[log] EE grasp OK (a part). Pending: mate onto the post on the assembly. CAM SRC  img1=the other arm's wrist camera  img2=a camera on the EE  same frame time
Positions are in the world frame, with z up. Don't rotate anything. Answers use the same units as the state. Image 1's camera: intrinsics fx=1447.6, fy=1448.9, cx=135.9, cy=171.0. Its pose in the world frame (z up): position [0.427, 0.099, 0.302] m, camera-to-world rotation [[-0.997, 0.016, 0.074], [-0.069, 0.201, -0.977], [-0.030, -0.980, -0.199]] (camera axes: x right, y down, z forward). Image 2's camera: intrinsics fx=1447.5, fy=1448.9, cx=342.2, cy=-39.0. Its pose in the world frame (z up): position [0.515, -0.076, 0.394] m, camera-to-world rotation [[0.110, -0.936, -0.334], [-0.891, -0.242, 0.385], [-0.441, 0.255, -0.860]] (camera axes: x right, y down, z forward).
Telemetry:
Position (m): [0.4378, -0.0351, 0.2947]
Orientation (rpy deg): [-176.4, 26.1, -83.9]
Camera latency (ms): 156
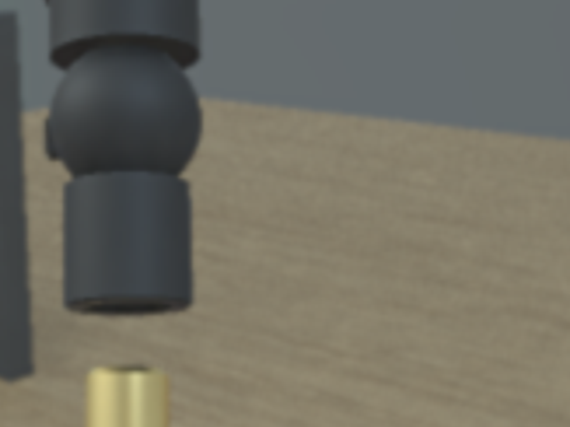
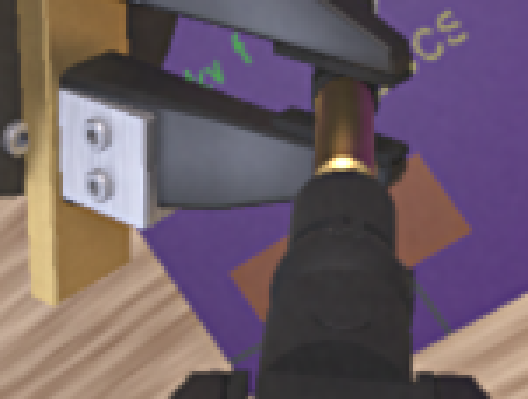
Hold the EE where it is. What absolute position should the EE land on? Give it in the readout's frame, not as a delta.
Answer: [0.4378, -0.0351, 0.2947]
